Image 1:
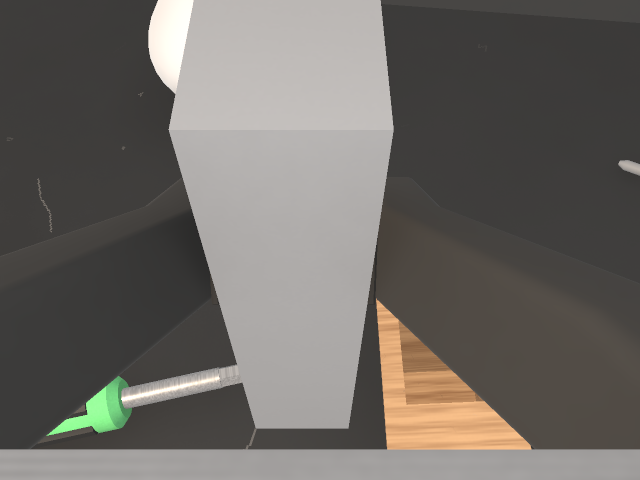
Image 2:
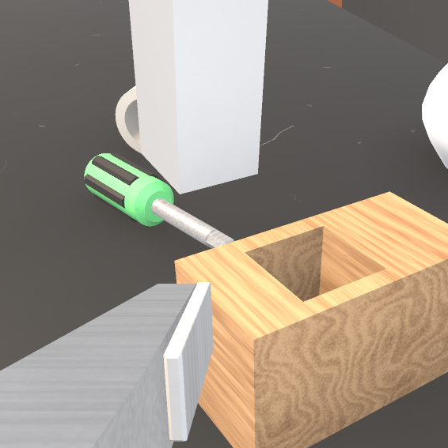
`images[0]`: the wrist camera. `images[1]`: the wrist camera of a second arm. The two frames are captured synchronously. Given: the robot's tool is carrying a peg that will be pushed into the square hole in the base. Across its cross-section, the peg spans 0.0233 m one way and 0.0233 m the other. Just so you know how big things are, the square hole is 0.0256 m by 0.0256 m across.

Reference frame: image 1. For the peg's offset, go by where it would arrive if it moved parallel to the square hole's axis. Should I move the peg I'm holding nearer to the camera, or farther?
I should move it farther.
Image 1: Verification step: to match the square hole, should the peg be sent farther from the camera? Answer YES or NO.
YES
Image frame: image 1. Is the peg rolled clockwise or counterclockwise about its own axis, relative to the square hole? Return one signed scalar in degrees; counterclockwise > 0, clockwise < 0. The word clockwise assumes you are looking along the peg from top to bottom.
0
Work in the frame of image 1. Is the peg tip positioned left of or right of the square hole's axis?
Left
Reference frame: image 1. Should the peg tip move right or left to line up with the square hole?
Right
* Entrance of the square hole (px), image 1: (447, 358)
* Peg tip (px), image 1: (302, 383)
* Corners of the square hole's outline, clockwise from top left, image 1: (398, 320), (485, 315), (501, 400), (406, 404)
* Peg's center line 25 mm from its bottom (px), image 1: (300, 344)
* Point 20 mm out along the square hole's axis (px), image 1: (452, 328)
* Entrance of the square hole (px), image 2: (314, 260)
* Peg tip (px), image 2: (199, 163)
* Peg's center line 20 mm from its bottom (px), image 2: (198, 92)
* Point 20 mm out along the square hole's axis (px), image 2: (318, 187)
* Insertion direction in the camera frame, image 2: [-0.02, 0.80, 0.59]
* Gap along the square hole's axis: 13.7 mm
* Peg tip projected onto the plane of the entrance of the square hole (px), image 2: (202, 208)
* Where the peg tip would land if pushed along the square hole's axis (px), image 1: (309, 400)
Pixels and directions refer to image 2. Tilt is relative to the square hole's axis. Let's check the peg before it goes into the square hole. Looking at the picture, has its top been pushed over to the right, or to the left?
Right
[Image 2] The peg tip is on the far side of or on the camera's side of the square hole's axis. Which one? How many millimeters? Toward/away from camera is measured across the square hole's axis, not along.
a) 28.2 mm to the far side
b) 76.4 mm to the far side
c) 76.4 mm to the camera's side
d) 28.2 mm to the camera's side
a
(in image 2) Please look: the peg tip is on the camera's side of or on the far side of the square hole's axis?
Far side
